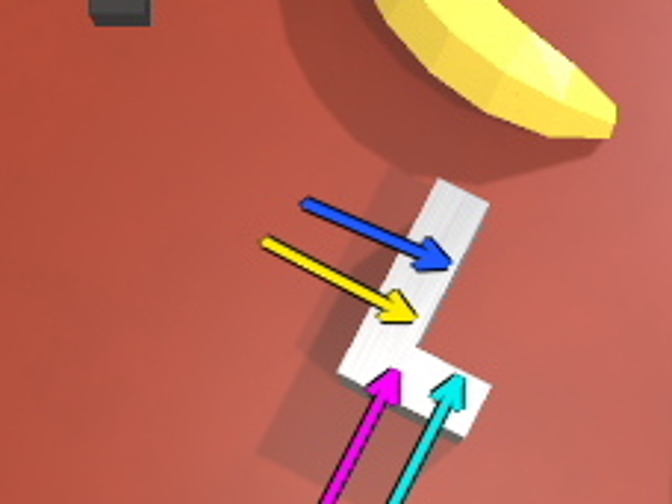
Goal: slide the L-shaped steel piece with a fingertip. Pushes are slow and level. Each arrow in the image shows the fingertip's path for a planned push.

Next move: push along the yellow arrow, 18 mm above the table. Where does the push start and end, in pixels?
From [265, 242] to [409, 316]

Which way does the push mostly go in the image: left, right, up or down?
right

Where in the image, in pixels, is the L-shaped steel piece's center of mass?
[418, 324]

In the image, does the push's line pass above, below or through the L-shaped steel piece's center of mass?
Through it

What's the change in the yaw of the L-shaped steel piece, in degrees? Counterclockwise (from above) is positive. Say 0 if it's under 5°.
0
